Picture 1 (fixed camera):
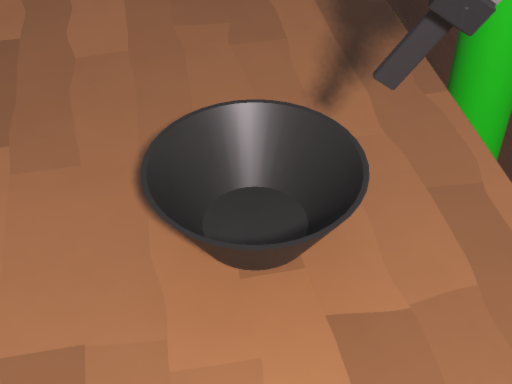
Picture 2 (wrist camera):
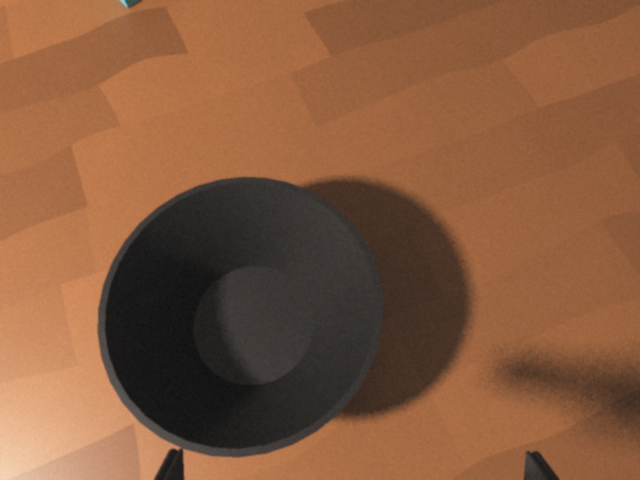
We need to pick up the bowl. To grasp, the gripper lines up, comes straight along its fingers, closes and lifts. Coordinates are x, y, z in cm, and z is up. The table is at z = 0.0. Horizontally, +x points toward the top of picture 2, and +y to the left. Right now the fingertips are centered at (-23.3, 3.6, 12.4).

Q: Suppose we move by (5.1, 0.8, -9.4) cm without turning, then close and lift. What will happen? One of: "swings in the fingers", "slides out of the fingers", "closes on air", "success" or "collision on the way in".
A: swings in the fingers
